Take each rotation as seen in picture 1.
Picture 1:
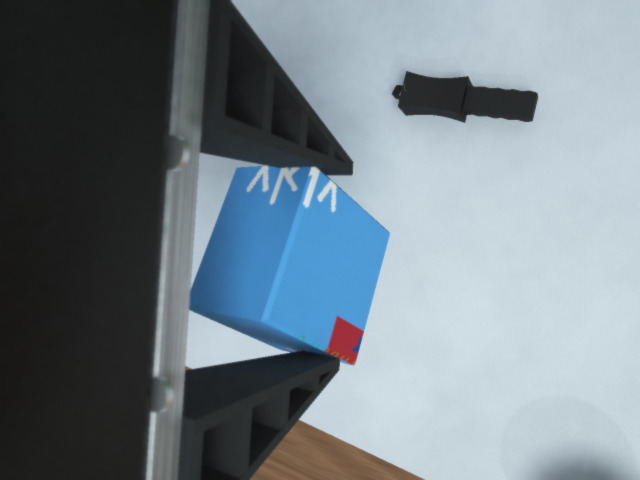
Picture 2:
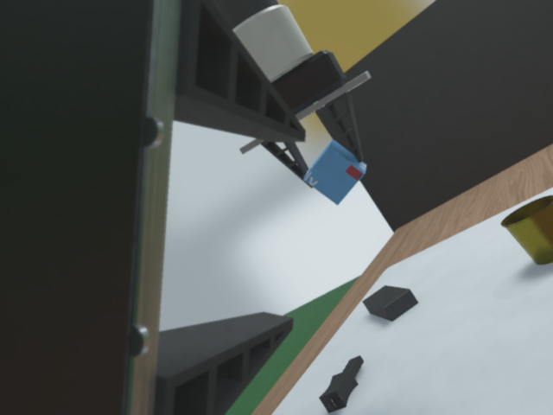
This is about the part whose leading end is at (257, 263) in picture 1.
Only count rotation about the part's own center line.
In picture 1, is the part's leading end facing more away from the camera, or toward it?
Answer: Away
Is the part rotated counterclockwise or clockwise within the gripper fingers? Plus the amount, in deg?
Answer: Clockwise, 22 deg
